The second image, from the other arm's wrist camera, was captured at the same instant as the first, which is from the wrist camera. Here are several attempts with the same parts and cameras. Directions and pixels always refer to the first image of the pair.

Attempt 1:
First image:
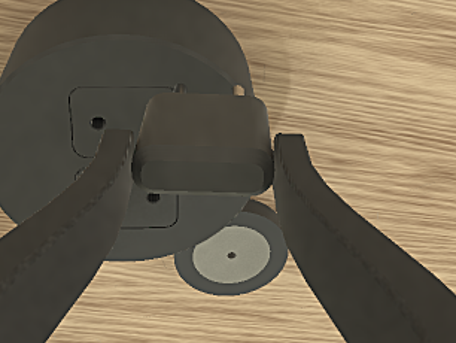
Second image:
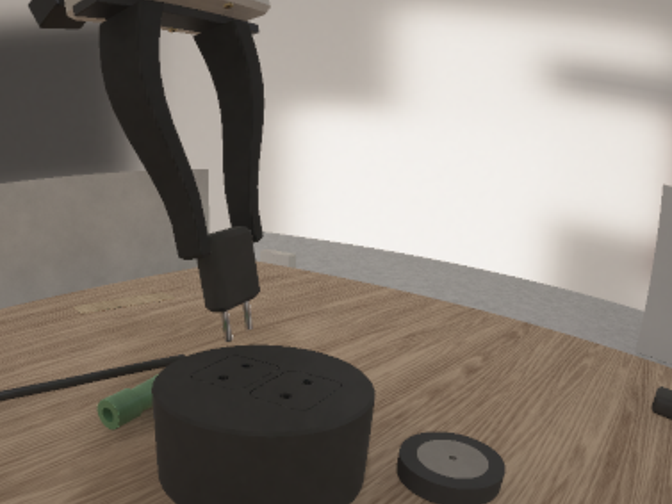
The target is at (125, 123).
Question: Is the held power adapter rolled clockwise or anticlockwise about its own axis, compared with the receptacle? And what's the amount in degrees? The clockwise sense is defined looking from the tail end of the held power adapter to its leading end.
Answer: 0 degrees

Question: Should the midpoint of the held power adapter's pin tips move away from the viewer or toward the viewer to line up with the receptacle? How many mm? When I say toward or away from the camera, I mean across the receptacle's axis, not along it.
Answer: away, 18.8 mm

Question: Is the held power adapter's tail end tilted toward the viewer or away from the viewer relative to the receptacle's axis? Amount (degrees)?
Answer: toward, 8 degrees

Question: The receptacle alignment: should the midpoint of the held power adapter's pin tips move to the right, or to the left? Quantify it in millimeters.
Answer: left, 28.3 mm
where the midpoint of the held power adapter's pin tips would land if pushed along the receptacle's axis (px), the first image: (208, 78)

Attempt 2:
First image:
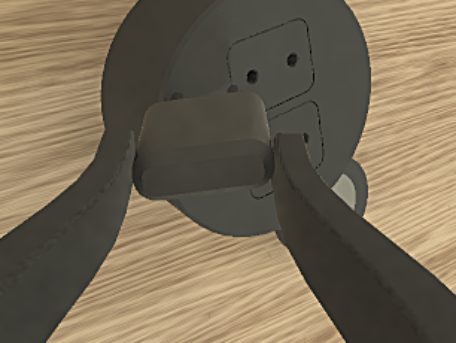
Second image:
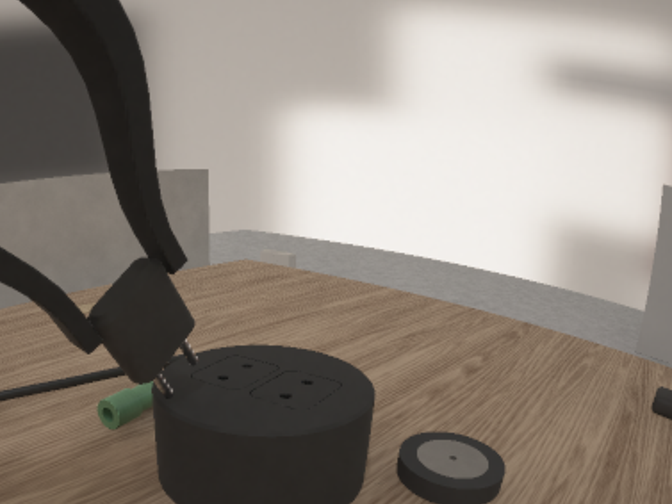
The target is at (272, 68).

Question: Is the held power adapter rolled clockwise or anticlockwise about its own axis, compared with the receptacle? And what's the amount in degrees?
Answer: clockwise, 2 degrees

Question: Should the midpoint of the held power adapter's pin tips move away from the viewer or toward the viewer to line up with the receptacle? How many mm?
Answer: away, 28.5 mm

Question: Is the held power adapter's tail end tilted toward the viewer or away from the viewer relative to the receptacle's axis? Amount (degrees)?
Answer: toward, 28 degrees

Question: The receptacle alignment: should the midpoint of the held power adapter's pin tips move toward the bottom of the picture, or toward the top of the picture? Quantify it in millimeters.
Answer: up, 17.1 mm
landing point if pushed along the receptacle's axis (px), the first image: (196, 89)
